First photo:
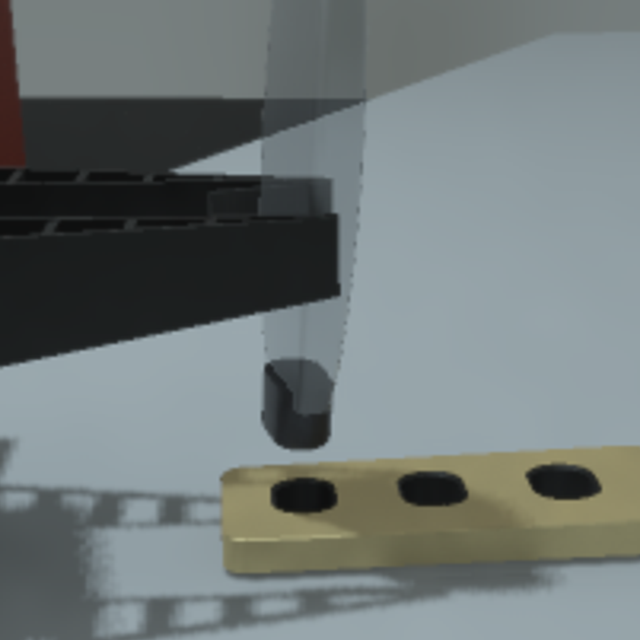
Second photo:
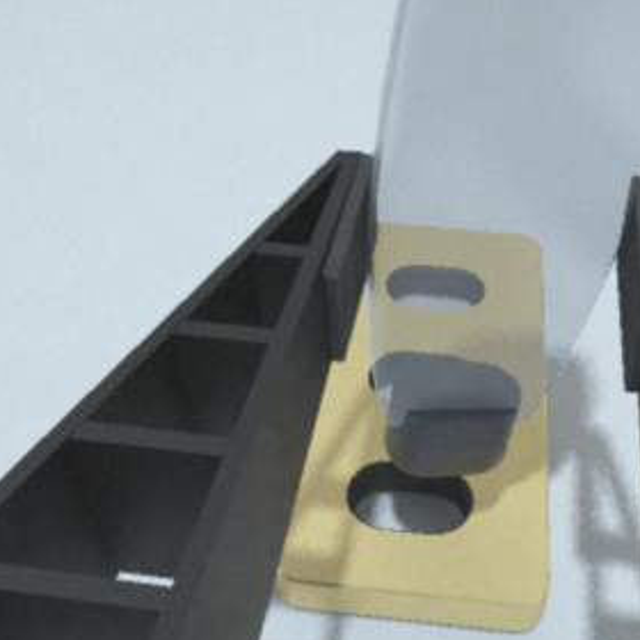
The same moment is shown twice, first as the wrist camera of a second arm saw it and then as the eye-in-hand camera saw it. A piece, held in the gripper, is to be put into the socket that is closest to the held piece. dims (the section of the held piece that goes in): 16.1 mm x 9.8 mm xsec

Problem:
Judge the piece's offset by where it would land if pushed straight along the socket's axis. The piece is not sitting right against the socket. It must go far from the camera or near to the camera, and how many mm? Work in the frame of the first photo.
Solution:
Far from the camera, by 4.4 mm.
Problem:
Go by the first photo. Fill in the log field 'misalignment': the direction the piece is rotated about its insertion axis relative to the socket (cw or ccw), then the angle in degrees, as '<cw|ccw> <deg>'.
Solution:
ccw 14.9
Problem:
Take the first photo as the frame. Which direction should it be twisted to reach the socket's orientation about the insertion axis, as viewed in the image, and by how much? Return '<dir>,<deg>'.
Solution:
clockwise,14.9
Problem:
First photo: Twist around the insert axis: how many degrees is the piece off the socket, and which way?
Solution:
14.9°, counterclockwise
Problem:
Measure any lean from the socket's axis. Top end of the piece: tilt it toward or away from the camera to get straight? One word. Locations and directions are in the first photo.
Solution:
away
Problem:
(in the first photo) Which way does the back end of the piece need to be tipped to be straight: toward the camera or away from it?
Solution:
The back end needs to be tipped away from the camera.
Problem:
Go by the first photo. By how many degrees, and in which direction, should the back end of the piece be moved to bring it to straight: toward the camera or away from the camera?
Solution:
5.6°, away from the camera
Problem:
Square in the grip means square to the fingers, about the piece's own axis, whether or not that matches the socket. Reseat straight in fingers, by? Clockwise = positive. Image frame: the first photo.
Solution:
+17.2°
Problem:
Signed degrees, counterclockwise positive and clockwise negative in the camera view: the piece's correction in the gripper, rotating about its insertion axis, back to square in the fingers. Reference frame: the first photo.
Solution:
-17.2°
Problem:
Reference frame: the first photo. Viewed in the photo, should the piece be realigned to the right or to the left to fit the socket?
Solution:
Right
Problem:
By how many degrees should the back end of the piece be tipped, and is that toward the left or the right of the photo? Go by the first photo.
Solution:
3.5°, toward the left.
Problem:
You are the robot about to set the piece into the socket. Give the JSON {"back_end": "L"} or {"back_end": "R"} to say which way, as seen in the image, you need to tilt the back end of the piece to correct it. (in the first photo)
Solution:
{"back_end": "L"}
